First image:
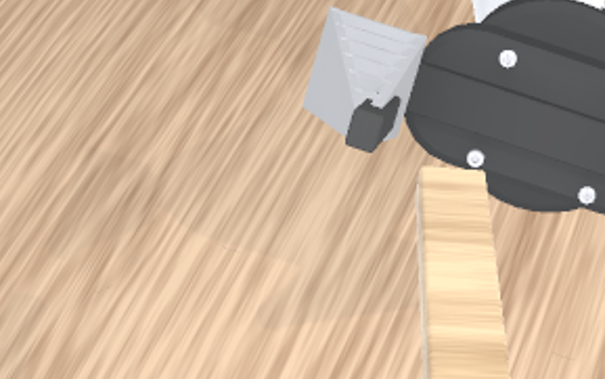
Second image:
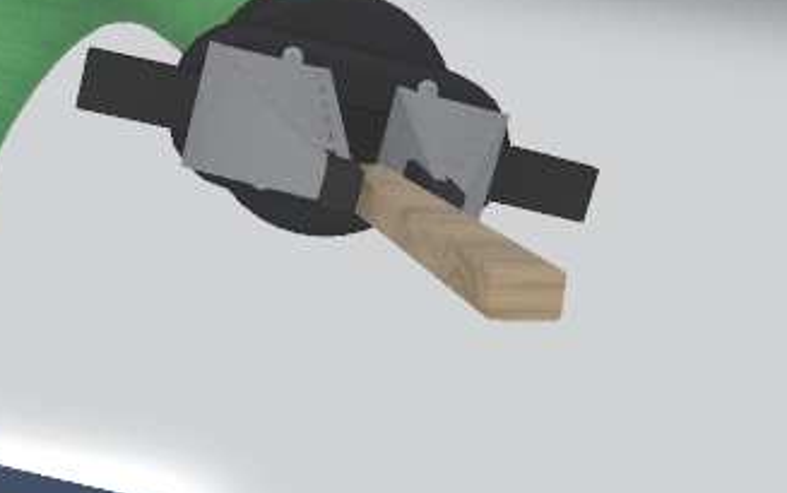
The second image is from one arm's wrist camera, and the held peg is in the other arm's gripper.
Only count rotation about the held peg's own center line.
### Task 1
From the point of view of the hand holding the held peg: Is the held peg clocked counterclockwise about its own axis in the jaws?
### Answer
no
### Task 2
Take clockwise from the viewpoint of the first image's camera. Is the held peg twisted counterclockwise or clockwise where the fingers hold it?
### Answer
clockwise
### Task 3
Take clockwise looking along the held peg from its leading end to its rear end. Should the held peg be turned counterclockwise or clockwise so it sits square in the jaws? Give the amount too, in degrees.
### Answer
clockwise, 9°
